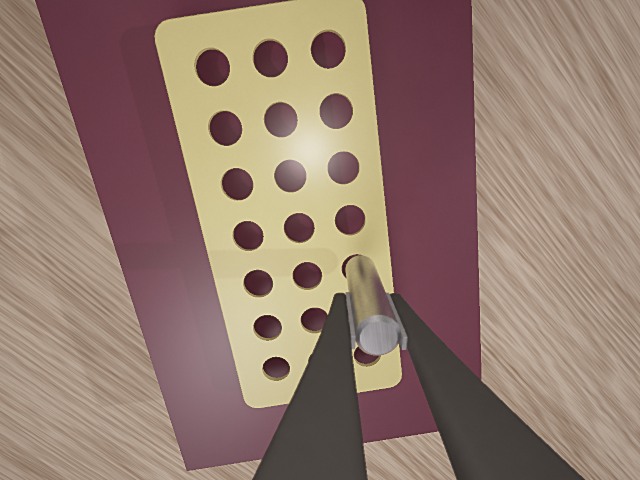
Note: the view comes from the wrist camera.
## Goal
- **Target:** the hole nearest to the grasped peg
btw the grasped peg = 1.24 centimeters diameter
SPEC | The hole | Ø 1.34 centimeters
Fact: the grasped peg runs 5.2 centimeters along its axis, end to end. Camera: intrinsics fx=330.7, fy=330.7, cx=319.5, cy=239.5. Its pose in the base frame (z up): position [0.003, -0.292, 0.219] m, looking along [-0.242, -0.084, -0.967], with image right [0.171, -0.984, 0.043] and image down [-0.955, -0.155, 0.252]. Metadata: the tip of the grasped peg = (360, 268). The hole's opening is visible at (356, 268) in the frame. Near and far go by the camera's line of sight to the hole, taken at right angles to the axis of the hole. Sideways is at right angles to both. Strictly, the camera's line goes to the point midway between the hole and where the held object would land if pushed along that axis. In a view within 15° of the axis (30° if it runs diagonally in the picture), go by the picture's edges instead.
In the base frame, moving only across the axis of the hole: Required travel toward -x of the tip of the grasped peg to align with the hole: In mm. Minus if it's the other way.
3.4

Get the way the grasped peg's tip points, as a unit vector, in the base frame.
[0.03, -0.06, -1.00]

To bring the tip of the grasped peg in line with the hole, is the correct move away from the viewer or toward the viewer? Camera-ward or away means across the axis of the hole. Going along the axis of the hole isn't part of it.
Away

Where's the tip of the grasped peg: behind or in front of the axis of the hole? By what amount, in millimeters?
3.1 mm in front

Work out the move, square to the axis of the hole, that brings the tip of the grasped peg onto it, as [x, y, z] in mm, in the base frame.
[-3.4, -0.5, 0.0]

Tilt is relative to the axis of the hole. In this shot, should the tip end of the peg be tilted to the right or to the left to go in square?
It should be tilted to the left.
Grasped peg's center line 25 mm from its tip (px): (367, 294)
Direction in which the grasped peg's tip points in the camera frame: [0.02, -0.28, 0.96]
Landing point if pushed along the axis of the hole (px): (356, 261)
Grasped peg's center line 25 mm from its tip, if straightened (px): (372, 293)
